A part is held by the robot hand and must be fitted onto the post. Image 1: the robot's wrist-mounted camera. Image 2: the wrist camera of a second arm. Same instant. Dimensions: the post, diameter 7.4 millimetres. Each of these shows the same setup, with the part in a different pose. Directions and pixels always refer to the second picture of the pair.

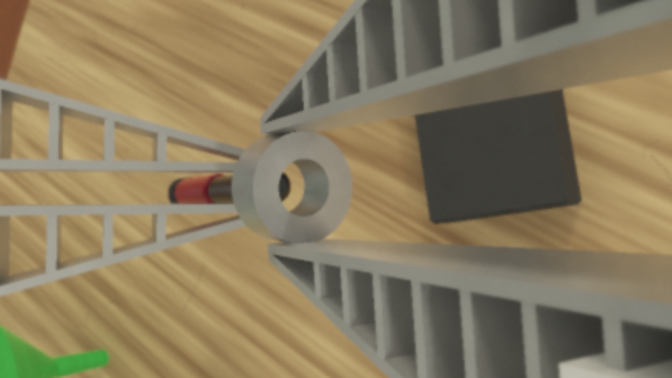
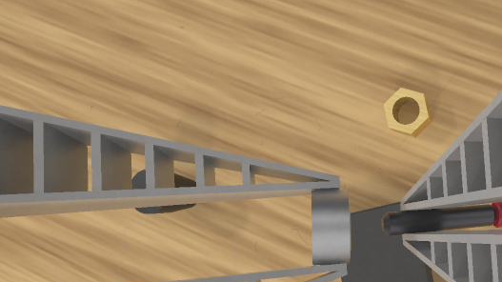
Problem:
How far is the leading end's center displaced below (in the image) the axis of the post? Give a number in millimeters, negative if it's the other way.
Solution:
0

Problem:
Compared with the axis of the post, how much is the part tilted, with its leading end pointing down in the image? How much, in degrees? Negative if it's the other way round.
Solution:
+3

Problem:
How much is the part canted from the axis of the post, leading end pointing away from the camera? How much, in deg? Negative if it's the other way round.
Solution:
-2

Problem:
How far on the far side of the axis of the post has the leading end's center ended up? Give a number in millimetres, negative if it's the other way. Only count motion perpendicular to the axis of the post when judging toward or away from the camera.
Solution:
-5

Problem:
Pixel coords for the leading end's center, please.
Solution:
[348, 226]

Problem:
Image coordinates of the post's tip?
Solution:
[382, 224]

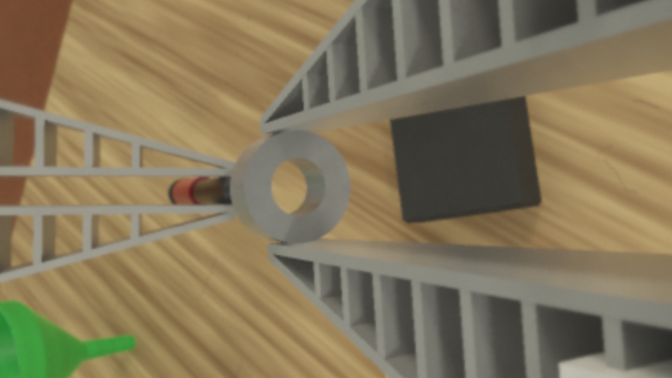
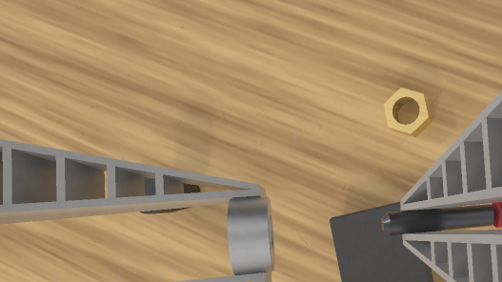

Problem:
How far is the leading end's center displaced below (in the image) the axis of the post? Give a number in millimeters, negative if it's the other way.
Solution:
0

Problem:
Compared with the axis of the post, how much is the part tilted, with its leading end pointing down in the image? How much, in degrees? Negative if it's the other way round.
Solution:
0

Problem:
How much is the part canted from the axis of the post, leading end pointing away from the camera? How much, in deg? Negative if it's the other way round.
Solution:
0

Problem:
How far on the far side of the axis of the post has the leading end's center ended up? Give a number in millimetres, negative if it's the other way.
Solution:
0

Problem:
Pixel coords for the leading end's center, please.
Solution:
[271, 233]

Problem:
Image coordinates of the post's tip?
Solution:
[382, 224]

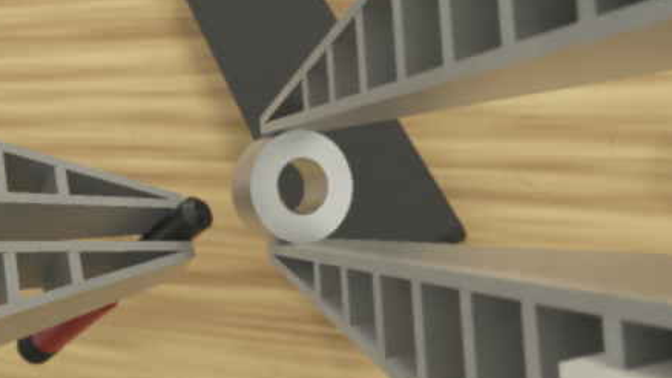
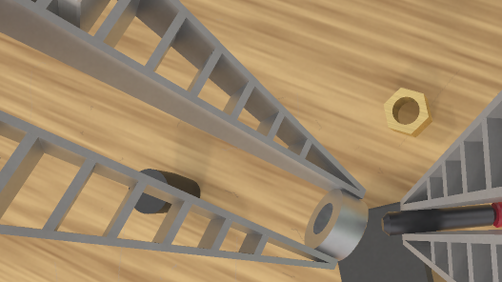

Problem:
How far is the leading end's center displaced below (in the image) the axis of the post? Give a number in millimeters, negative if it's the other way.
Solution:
+1

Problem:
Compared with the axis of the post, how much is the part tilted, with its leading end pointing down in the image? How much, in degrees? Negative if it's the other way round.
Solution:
+28

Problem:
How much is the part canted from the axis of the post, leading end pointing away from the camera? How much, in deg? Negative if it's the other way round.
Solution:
+22

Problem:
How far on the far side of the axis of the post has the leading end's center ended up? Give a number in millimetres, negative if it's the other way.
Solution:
+14

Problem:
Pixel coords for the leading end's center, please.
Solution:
[349, 230]

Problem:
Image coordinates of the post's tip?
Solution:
[382, 224]

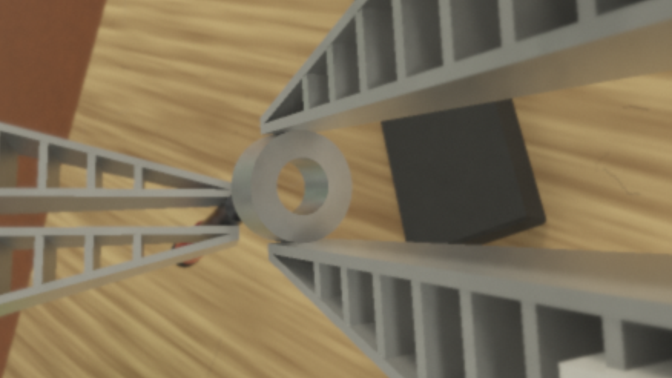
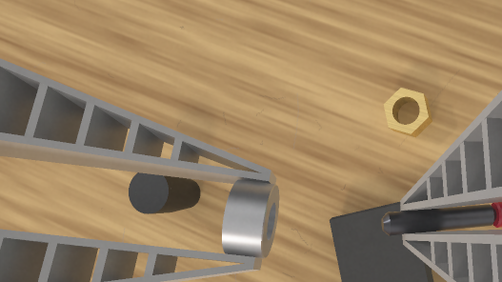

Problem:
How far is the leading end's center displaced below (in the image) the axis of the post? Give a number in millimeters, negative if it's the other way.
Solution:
-4

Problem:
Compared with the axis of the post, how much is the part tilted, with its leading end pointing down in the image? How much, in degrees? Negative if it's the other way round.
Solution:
+12

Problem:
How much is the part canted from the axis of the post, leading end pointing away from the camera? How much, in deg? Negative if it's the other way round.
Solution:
-7

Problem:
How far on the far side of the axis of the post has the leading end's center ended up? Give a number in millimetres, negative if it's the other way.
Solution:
-1

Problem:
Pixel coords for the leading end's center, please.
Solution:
[271, 221]

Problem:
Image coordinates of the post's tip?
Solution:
[382, 224]

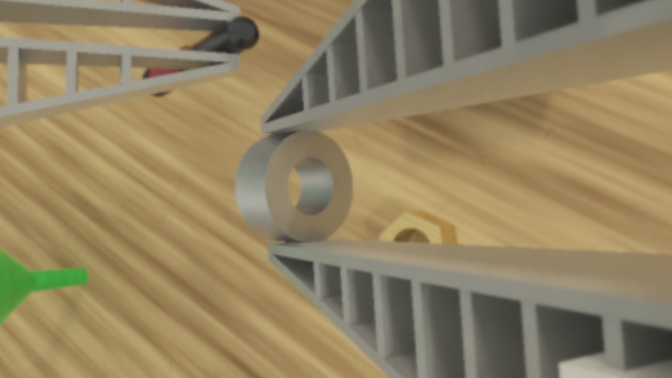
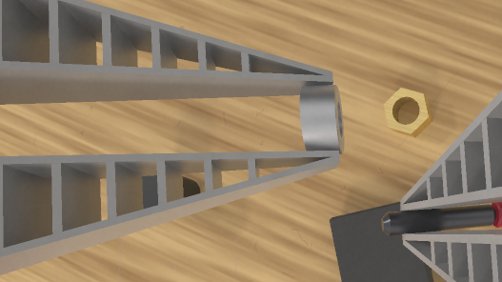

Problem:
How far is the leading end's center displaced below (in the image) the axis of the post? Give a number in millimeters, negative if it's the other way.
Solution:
-33

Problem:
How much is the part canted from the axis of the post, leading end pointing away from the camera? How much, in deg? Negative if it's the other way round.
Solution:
-11

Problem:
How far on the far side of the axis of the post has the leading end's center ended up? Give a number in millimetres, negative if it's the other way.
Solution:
+7

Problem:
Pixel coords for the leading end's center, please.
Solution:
[340, 119]

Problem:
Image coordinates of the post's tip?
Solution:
[382, 224]

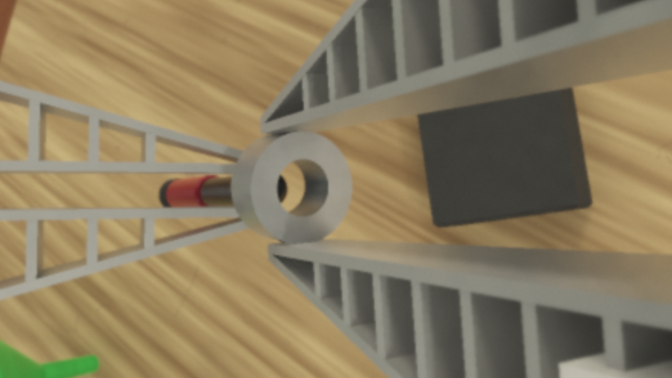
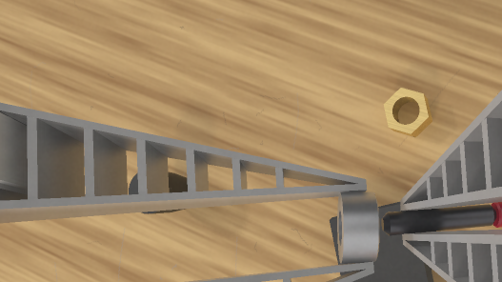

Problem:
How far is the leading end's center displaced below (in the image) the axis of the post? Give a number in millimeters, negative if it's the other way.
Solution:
0

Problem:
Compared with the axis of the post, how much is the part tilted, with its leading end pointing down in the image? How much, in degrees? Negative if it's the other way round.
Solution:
+4

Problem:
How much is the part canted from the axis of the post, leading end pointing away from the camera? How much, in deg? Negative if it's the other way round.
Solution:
0

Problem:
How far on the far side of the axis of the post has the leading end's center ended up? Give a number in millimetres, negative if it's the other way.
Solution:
0

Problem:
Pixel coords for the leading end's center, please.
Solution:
[373, 226]

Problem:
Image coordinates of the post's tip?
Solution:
[382, 224]
